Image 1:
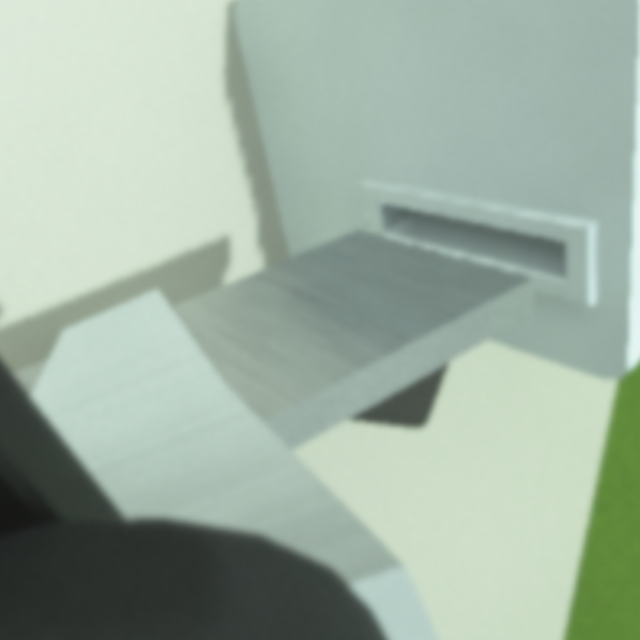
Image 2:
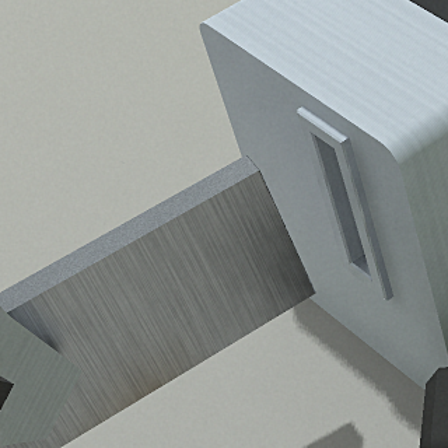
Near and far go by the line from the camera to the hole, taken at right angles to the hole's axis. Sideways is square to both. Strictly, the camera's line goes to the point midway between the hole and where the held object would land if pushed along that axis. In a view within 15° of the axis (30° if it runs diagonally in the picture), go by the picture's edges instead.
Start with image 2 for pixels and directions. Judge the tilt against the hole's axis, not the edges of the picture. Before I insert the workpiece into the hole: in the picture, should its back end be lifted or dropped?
Dropped
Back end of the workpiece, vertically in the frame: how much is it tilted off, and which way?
3°, up
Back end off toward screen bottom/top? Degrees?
Toward screen top, 3°
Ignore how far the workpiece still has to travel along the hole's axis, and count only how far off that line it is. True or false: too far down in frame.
False
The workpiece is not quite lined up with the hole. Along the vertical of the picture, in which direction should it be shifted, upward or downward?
Downward
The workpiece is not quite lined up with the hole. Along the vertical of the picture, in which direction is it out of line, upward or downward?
Upward
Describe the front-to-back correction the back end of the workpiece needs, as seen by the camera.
Leaning toward the camera
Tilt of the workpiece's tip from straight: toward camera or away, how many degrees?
Toward, 10°
